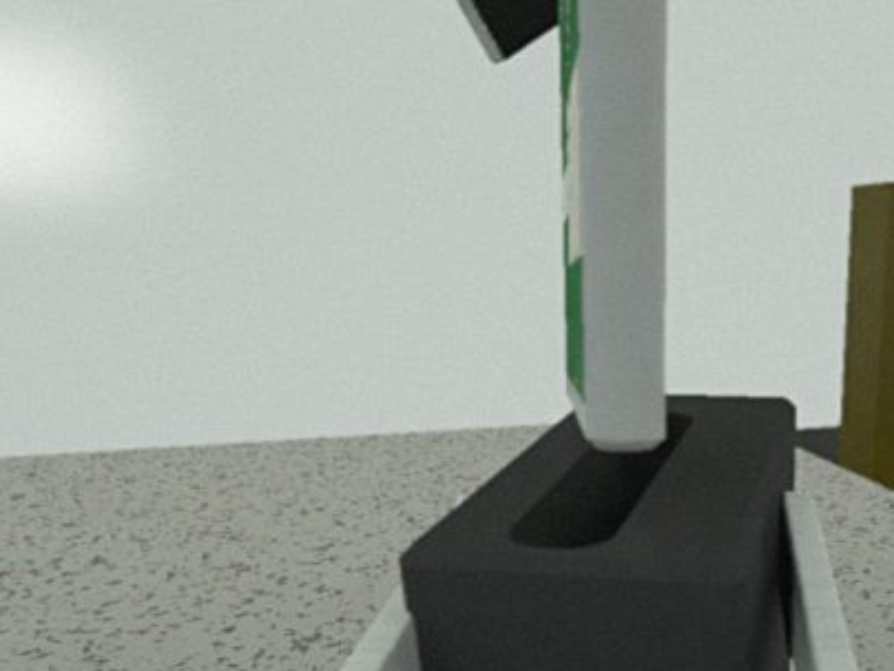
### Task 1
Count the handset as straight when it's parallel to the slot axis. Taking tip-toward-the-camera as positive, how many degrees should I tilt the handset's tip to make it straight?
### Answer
-7.5 degrees

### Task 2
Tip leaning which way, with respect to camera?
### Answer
Toward the camera.

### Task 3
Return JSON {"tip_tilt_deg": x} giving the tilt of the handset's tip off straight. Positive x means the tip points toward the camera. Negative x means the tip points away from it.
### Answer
{"tip_tilt_deg": 7.5}

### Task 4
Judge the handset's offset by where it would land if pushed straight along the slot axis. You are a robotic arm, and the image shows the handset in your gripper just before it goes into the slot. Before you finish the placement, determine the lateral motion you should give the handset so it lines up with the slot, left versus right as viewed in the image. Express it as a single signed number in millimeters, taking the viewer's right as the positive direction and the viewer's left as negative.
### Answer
+1.5 mm

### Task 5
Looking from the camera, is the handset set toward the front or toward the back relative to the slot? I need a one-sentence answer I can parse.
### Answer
It is set toward the front.

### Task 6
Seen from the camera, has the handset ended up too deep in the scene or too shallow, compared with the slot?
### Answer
Too shallow

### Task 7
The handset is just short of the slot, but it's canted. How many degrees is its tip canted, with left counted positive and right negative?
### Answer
+2.1°

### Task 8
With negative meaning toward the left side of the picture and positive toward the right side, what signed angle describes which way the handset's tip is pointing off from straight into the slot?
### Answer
-2.1°
